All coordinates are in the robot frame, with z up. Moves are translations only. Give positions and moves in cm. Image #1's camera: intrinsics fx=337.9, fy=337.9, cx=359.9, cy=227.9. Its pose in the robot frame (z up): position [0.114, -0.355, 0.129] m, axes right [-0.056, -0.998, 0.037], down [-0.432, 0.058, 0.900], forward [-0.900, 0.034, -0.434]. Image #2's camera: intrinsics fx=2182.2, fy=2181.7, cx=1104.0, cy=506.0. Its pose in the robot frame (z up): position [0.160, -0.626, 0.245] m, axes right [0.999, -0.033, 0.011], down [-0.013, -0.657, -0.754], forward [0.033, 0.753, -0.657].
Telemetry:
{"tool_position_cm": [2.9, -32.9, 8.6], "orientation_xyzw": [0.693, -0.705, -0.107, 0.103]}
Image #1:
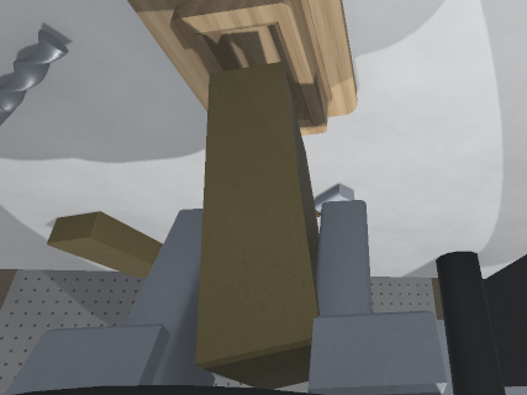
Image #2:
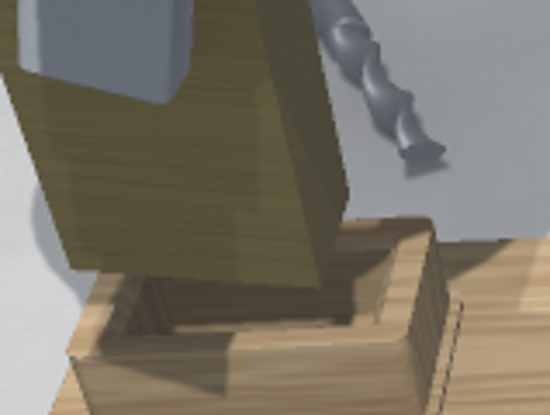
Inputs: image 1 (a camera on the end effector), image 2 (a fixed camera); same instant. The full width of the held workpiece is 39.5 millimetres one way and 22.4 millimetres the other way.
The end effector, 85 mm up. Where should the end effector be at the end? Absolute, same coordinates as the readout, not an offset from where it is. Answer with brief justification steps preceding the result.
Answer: Now at [2.9, -32.9, 8.6]
Move by [0.0, 0.0, 8.5]
x: 2.9 + 0.0 = 2.9
y: -32.9 + 0.0 = -32.9
z: 8.6 + 8.5 = 17.1
Final answer: [2.9, -32.9, 17.1]
